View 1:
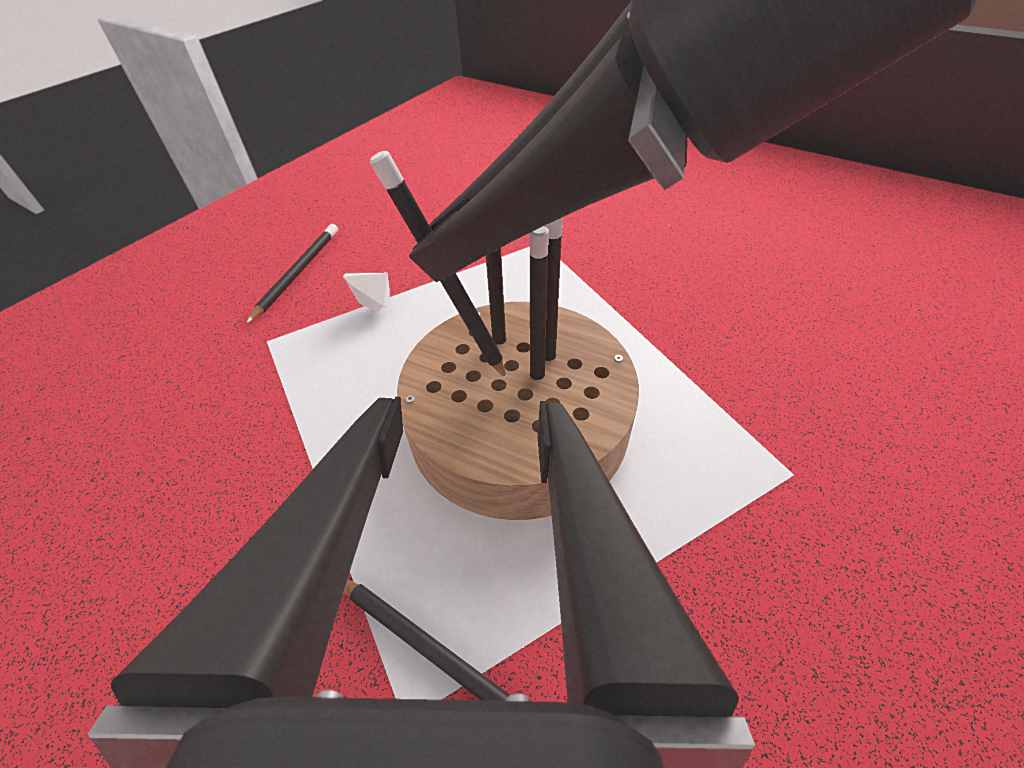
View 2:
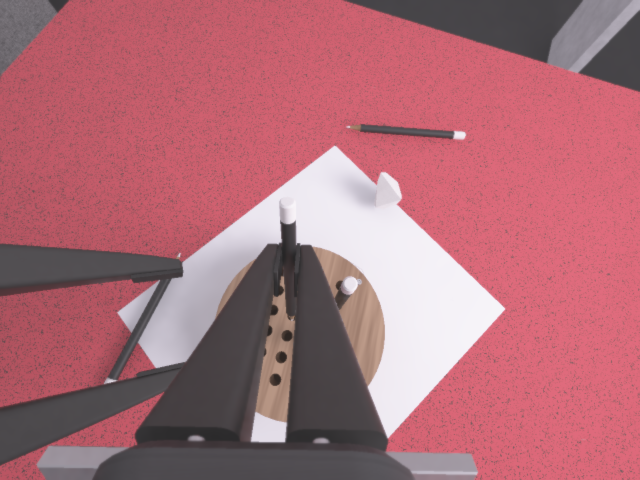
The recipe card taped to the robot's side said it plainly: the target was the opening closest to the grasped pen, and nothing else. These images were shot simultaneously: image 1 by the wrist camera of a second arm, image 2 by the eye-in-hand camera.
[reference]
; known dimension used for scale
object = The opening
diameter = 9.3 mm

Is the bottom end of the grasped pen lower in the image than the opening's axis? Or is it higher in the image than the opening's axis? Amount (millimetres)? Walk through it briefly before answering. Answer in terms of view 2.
Bottom at [292, 320], opening at [292, 315]
Gap along the axis ≈ 6.0 mm
Pushed straight in, it lands at [292, 321]
Its miss has a component of 6.0 px down in the image
Scale that way ≈ 1.23 px/mm
Offset = 6.0 / 1.23 = 4.9 mm
Answer: 4.9 mm lower
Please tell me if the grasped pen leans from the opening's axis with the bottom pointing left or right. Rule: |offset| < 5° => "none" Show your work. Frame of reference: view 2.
Bottom at [292, 320]
50 mm back along its center line: [290, 288]
If it were straight, that would be at [288, 314]
The difference has a component of 1.1 px right
At about 1.45 px/mm, that's 1.1 / 1.45 = 0.8 mm
Its top leans asin(0.8 / 50) = 1° that way, so its bottom points left
Answer: none
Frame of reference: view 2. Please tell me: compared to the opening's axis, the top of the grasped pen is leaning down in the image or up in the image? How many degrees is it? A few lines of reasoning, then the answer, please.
Bottom at [292, 320]
50 mm back along its center line: [290, 288]
If it were straight, that would be at [288, 314]
The difference has a component of 26.7 px up in the image
At about 1.47 px/mm, that's 26.7 / 1.47 = 18.2 mm
Its top leans asin(18.2 / 50) = 21° that way, so its bottom points down in the image
Answer: 21° up
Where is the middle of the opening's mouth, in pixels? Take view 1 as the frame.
[498, 385]
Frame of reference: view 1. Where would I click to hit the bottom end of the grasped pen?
[506, 379]
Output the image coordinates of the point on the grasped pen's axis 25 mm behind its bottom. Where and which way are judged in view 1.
[488, 348]
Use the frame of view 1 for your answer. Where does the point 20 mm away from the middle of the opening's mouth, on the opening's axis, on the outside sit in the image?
[497, 361]
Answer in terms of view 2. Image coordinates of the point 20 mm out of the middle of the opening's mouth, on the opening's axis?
[291, 312]
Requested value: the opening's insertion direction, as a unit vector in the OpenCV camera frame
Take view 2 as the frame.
[-0.03, 0.33, 0.94]
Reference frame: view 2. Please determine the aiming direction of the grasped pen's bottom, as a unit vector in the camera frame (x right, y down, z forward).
[-0.04, 0.65, 0.76]
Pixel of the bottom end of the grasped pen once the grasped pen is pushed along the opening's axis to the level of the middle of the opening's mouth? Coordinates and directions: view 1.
[506, 386]
